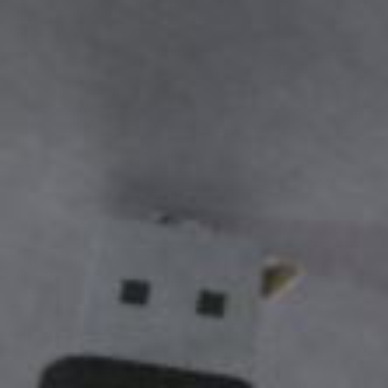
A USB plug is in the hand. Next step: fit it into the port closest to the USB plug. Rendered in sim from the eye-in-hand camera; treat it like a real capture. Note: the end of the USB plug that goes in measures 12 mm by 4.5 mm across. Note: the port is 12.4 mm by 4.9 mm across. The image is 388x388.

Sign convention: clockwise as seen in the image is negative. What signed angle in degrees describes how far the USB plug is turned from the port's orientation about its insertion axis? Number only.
30

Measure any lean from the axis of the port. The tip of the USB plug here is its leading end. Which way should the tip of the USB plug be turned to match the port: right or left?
Left

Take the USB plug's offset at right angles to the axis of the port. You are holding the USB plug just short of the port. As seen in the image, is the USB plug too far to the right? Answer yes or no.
No

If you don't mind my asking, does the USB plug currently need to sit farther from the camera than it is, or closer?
farther

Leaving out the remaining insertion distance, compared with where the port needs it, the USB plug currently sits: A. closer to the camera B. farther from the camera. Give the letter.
A

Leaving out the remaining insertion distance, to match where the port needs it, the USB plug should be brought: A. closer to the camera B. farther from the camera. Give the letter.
B
